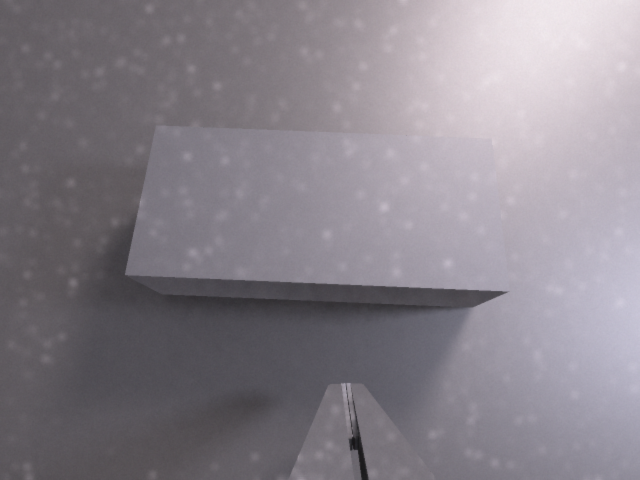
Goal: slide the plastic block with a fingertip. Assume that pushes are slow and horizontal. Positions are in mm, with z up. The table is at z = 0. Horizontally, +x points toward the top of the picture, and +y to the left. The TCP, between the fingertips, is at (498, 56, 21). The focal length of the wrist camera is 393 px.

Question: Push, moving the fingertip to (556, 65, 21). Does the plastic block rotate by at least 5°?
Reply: No

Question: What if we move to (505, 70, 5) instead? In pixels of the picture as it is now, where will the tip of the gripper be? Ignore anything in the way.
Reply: (309, 366)

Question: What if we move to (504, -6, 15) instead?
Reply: (506, 370)

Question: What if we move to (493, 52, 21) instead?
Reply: (356, 402)

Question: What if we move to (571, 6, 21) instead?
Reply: (459, 202)

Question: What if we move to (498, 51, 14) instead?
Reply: (358, 387)

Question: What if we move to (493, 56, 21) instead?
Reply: (345, 401)
